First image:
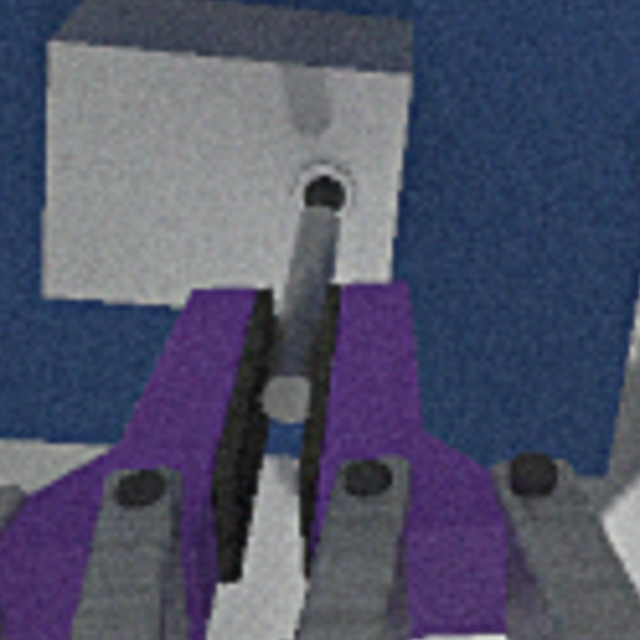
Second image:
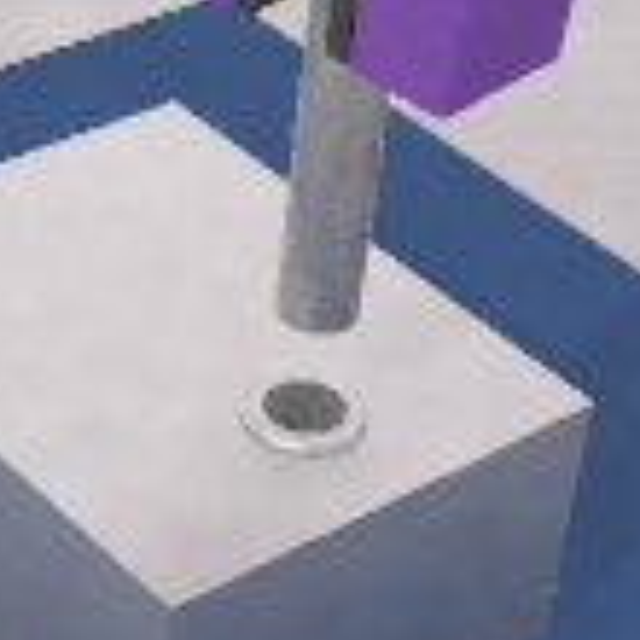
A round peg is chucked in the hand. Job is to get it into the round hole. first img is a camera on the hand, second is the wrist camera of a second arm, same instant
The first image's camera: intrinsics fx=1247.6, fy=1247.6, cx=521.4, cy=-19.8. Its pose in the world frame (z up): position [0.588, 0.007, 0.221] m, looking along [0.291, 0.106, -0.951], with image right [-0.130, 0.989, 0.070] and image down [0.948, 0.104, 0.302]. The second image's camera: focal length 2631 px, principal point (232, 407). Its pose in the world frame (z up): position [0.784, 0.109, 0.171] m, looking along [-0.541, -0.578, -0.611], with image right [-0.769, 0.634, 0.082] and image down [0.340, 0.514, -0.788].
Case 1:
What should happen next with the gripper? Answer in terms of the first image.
It's lined up and straight, so guide it straight in.
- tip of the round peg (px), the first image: (319, 225)
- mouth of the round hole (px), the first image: (324, 195)
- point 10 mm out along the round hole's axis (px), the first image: (318, 229)
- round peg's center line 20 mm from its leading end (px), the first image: (306, 303)
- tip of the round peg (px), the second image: (317, 309)
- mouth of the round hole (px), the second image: (305, 407)
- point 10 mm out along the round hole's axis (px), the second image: (318, 296)
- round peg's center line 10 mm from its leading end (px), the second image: (331, 192)
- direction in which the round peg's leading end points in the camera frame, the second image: [-0.08, 0.79, 0.61]
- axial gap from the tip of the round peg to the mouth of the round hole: 0.9 cm
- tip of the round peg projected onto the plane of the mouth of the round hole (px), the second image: (305, 407)
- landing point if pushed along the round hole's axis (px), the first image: (324, 195)

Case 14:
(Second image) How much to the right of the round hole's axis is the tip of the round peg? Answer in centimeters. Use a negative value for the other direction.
0.0

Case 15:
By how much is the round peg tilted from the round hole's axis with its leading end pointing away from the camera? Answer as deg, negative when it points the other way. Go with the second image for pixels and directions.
0
